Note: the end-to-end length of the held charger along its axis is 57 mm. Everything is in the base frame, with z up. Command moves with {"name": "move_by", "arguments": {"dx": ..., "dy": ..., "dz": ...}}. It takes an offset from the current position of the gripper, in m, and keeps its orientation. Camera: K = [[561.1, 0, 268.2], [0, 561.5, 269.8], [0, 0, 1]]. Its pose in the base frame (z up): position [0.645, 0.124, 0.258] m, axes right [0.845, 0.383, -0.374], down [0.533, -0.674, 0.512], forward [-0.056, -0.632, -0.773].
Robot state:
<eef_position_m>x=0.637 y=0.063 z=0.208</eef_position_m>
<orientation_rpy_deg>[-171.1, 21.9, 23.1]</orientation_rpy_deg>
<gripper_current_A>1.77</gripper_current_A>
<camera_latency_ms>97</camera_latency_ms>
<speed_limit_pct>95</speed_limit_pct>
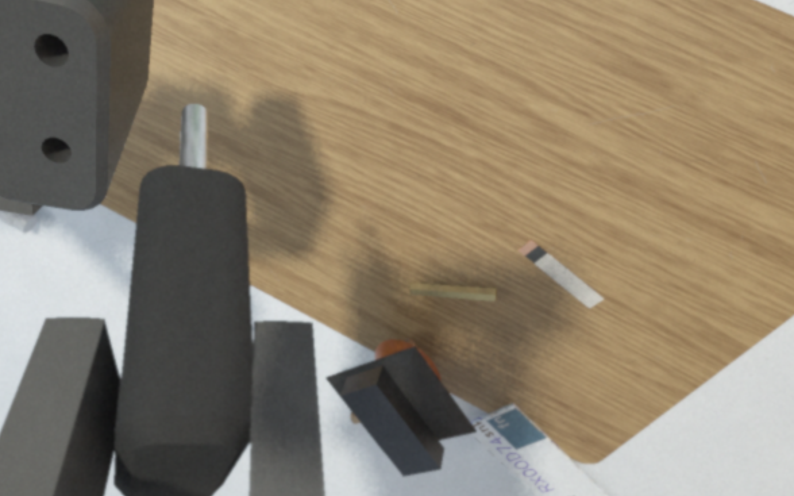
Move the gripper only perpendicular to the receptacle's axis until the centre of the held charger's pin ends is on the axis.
{"name": "move_by", "arguments": {"dx": -0.022, "dy": -0.001, "dz": 0.010}}
